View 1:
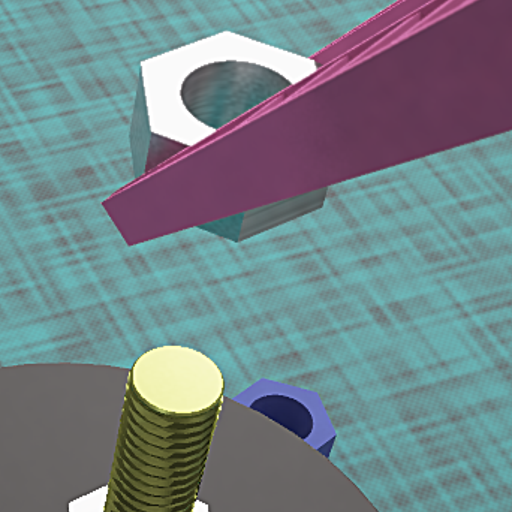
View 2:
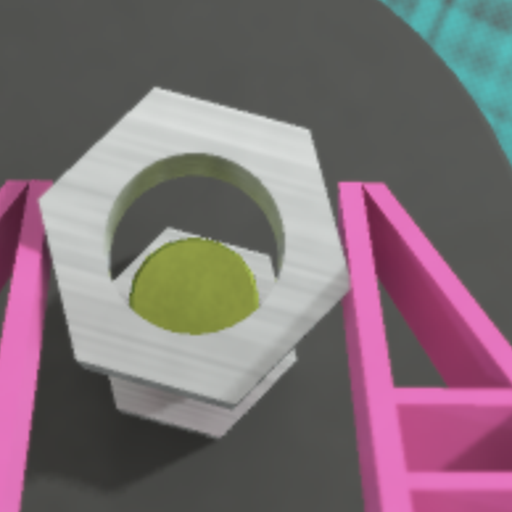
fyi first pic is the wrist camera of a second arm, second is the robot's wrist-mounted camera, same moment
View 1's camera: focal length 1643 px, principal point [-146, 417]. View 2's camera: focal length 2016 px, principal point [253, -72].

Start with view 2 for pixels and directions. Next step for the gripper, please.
It's lined up and straight, so push it straight on.
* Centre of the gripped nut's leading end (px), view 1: [223, 173]
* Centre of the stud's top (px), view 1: [177, 378]
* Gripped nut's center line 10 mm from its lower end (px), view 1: [240, 98]
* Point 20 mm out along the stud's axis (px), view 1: [204, 260]
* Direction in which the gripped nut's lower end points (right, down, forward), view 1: [0.00, 0.65, 0.76]
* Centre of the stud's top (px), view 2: [194, 302]
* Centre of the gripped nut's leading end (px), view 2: [194, 259]
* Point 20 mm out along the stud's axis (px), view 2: [194, 279]
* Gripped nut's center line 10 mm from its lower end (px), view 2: [194, 243]
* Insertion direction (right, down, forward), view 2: [-0.03, 0.27, 0.96]
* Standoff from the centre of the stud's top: 32.9 mm
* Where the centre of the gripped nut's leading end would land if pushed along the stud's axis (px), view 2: [193, 301]
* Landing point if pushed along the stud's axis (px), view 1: [176, 378]
